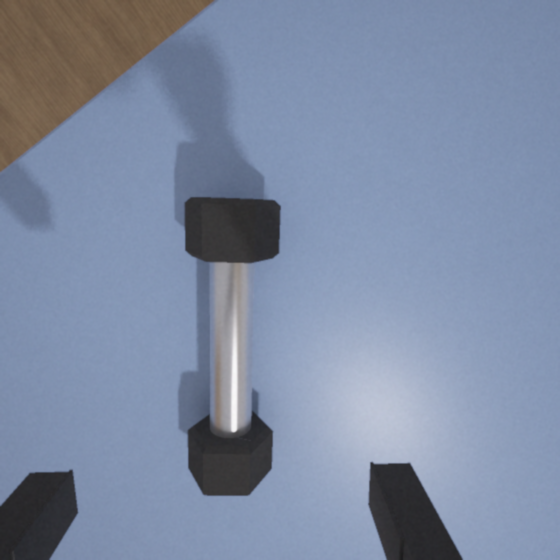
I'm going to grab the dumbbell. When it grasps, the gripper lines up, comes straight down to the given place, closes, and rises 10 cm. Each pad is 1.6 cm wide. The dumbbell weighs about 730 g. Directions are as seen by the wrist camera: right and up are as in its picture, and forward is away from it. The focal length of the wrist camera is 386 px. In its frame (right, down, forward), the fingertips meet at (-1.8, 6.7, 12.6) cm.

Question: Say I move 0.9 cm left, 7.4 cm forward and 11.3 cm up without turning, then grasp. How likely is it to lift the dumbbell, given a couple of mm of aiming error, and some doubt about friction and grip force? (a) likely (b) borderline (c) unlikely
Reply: c
